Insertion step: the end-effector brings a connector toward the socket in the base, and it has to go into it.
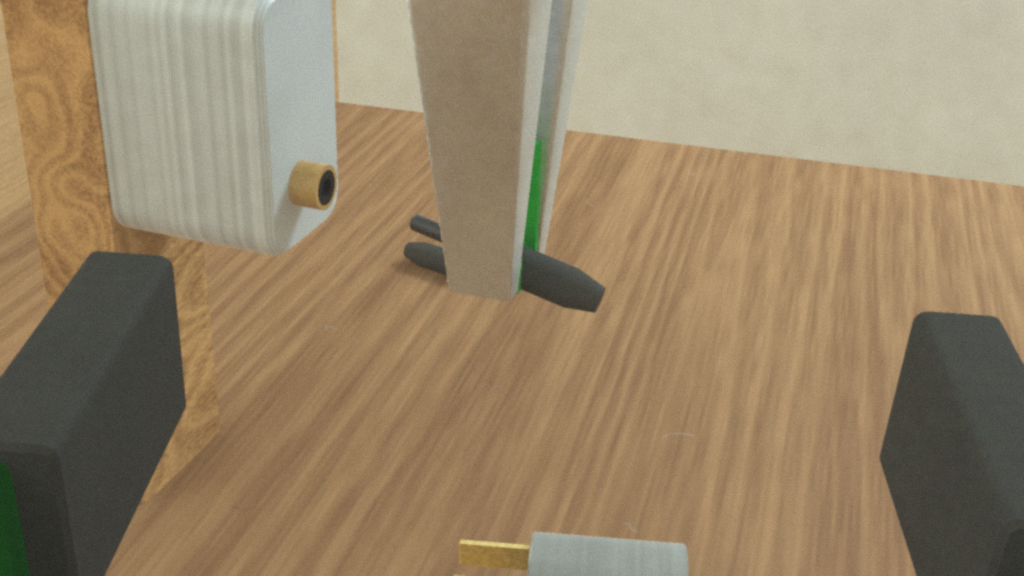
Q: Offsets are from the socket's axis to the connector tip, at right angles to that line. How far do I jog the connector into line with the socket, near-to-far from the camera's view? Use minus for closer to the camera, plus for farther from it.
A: -1.8 mm
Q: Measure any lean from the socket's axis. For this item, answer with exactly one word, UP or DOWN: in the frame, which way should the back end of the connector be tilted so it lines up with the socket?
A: UP
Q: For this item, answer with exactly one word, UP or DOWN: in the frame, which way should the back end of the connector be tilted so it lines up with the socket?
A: UP
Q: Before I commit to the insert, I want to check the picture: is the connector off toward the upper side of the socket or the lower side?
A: It's off toward the lower side in the picture.
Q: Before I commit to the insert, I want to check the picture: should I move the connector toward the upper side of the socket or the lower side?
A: Move it toward the upper side in the picture.
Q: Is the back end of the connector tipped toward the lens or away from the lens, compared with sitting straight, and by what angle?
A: Away from the lens, 6.2°
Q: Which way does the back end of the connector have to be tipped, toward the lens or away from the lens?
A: Toward the lens
